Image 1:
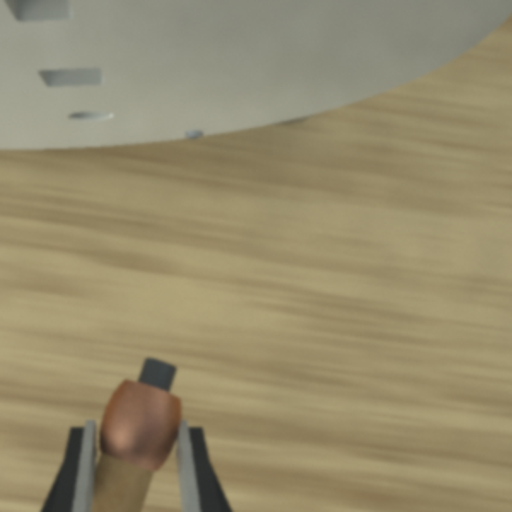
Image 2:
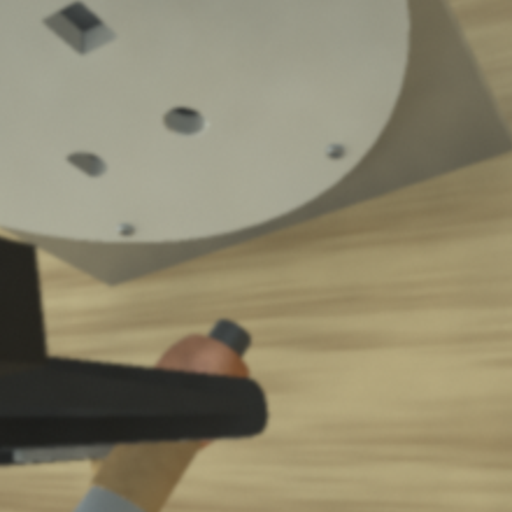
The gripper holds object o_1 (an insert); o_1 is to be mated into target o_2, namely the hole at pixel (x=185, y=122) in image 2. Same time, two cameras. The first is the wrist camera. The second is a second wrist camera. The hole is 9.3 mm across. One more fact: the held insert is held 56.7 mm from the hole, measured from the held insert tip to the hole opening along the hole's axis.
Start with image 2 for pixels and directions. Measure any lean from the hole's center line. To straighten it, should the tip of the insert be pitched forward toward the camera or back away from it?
The tip should be pitched forward toward the camera.
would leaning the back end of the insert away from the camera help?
yes
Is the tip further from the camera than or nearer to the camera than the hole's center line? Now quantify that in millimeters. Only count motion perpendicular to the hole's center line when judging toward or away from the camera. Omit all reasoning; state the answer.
nearer, 8.9 mm
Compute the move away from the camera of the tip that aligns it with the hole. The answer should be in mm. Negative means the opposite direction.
8.9
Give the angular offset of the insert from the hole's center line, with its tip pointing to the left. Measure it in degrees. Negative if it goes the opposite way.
-30
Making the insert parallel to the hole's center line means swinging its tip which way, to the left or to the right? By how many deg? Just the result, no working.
left, 30°
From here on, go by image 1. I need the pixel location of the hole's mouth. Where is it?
[90, 116]
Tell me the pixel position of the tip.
[161, 362]
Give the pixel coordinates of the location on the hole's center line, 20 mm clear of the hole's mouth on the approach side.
[95, 208]
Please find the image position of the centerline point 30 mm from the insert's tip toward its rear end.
[119, 486]
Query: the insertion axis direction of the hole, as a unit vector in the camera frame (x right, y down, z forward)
[-0.04, -0.98, -0.17]
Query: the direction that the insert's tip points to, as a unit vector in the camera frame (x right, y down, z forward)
[0.33, -0.93, 0.19]
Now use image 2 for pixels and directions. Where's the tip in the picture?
[234, 331]
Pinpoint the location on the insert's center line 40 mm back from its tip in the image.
[122, 501]
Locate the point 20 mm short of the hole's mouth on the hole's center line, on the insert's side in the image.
[184, 196]
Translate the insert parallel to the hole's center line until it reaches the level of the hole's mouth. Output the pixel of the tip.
[233, 100]
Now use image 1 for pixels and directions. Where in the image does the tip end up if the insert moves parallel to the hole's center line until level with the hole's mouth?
[152, 113]
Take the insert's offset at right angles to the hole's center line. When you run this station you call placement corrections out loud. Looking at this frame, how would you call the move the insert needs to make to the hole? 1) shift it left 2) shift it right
1
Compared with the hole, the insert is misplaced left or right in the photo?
Right
